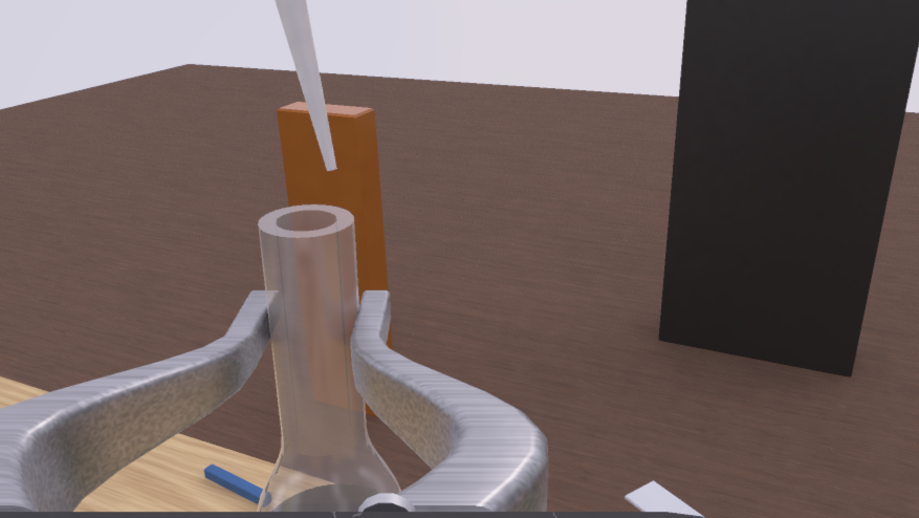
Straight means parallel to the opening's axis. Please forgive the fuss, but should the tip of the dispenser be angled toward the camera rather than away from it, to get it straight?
No
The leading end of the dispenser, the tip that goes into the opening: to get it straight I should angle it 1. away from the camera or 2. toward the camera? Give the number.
1
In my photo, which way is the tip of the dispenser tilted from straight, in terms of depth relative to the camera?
Toward the camera
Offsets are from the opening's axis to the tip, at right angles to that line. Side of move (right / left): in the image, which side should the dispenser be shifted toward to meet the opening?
Left
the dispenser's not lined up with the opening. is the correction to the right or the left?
to the left
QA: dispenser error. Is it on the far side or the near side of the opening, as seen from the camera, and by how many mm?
Near side, 30 mm
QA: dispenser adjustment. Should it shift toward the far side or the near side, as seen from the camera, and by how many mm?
Far side, 30 mm
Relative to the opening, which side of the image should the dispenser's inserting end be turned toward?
Left
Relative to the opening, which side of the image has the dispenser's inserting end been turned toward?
Right
